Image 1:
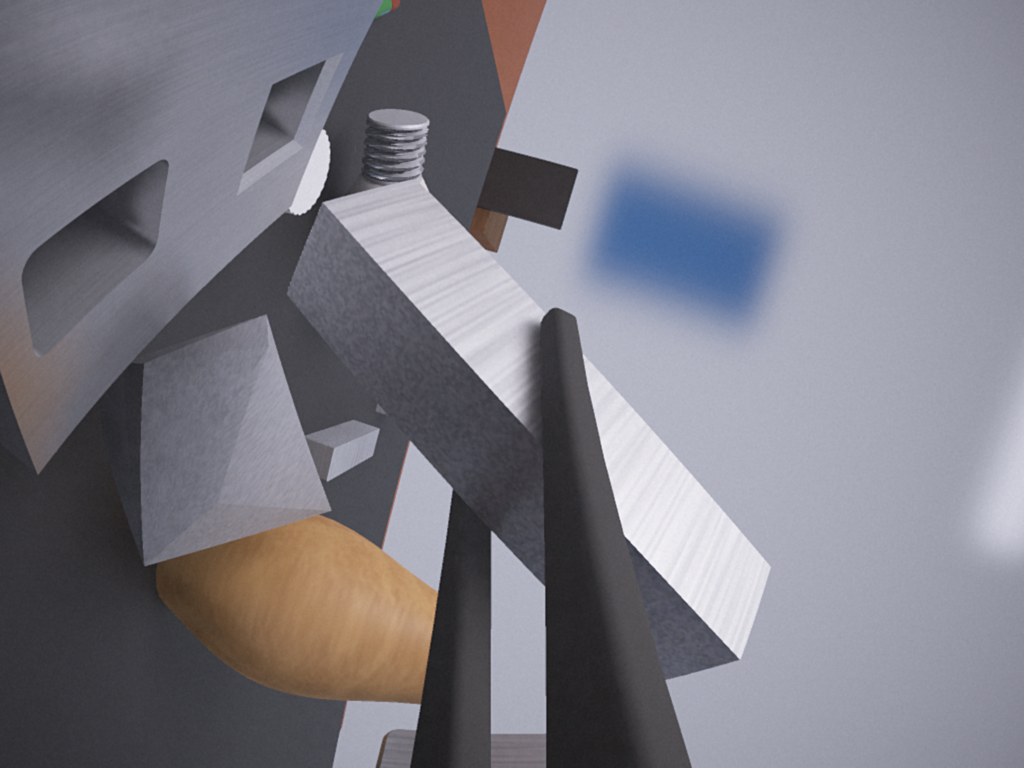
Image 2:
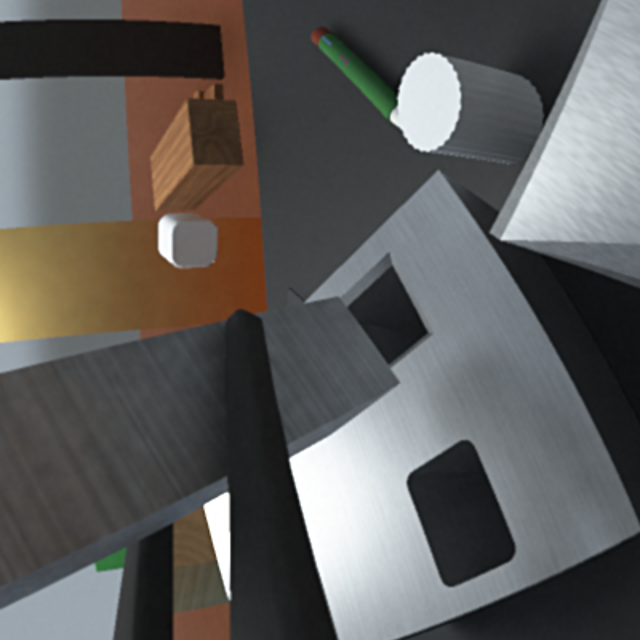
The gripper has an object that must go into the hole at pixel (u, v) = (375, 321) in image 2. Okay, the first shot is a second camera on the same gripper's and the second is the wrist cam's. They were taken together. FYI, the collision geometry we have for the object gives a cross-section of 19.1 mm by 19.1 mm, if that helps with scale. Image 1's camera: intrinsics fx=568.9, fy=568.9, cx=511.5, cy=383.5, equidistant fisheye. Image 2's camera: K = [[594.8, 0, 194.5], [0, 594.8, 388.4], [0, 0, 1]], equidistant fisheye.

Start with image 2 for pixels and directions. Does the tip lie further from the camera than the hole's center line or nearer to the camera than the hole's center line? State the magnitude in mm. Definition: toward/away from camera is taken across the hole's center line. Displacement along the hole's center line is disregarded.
Nearer, 13 mm
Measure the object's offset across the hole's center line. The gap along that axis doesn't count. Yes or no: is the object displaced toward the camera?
Yes
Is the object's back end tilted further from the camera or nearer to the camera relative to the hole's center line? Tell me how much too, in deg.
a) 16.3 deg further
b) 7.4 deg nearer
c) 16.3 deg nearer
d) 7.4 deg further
c
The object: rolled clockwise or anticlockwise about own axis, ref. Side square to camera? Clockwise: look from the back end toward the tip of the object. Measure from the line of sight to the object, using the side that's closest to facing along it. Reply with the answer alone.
Anticlockwise
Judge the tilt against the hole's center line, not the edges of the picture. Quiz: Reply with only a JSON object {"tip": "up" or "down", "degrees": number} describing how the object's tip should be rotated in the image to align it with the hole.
{"tip": "down", "degrees": 15.4}
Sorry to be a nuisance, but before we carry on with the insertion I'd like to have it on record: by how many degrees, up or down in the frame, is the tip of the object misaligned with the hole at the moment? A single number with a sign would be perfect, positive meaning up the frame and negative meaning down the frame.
+15.4°
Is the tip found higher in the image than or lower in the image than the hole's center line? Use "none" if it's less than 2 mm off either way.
Lower
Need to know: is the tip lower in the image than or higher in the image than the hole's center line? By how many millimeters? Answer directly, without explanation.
Lower, 11 mm
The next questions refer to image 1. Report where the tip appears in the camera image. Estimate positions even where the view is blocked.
(348, 233)
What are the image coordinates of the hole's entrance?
(289, 120)
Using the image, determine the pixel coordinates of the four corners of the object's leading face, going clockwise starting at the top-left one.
(322, 202), (410, 179), (368, 256), (288, 288)
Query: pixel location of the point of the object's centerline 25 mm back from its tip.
(453, 349)
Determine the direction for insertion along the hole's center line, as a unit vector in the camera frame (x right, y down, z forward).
[-0.82, -0.52, -0.22]
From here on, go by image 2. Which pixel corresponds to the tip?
(335, 367)
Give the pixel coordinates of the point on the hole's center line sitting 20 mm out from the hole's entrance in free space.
(314, 304)
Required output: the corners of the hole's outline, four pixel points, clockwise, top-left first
(332, 313), (387, 262), (423, 331), (361, 381)
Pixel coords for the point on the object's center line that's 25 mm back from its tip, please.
(255, 400)
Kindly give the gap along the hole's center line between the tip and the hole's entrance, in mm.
23 mm
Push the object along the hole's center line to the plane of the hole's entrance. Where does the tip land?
(407, 381)
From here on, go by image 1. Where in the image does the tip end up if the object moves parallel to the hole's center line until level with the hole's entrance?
(232, 160)
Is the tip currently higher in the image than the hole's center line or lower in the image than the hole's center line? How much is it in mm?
Lower, 11 mm
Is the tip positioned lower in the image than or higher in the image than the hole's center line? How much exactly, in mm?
Lower, 11 mm
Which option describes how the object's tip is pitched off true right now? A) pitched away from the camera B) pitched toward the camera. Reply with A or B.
A
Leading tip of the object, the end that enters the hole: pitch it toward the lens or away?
Toward the lens
